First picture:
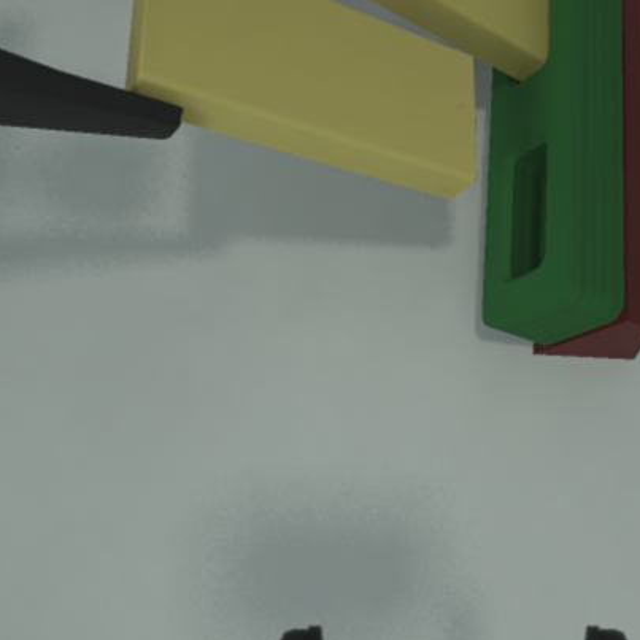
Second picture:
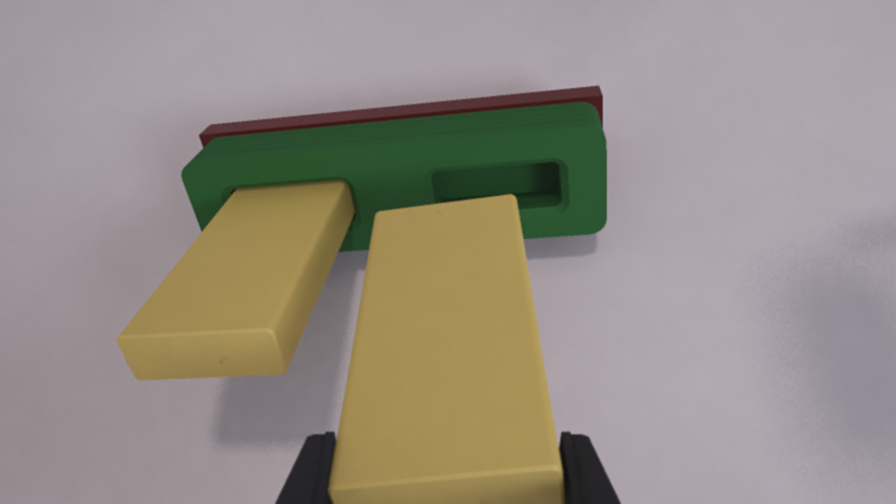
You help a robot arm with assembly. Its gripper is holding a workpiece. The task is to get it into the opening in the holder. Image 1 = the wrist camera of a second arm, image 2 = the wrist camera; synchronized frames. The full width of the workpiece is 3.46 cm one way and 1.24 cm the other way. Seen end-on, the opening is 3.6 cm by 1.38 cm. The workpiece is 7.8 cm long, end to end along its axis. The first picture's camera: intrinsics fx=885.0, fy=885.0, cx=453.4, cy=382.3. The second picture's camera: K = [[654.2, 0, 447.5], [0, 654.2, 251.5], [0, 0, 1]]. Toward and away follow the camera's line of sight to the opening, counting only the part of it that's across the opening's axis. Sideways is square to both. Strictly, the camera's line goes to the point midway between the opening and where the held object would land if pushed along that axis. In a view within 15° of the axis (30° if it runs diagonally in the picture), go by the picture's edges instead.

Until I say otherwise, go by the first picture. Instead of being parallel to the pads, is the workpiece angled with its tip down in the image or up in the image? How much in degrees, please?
0 degrees
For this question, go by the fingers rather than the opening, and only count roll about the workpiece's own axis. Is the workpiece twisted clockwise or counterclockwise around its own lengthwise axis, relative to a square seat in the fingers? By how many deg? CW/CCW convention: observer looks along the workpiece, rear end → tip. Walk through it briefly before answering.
Across its tip, its midline runs from [460, 69] to [463, 189]
Square in the fingers, that would run from [466, 64] to [458, 193]
So it's rolled about 9° counterclockwise
Answer: counterclockwise, 9 degrees
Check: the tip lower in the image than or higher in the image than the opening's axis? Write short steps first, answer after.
Tip at [462, 128], opening at [523, 207]
Gap along the axis ≈ 24.4 mm
Pushed straight in, it lands at [536, 163]
Its miss has a component of 45.4 px up in the image
Scale that way ≈ 3.93 px/mm
Offset = 45.4 / 3.93 = 11.6 mm
Answer: higher
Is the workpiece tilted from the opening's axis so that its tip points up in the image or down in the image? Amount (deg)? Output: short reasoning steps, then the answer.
Tip at [462, 128]
50 mm back along its center line: [269, 62]
If it were straight, that would be at [276, 39]
The difference has a component of 24.1 px down in the image
At about 4.81 px/mm, that's 24.1 / 4.81 = 5.0 mm
Its rear end leans asin(5.0 / 50) = 6° that way, so its tip points up in the image
Answer: up, 6 degrees
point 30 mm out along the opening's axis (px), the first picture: [430, 166]
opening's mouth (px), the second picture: [496, 192]
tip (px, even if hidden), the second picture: [447, 223]
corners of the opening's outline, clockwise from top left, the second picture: [429, 175], [560, 164], [562, 209], [436, 218]
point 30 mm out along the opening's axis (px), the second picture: [493, 248]
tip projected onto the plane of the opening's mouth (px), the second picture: [455, 180]
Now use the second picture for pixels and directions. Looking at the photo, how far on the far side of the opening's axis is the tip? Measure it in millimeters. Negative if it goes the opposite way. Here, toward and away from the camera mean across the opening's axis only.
-2.3
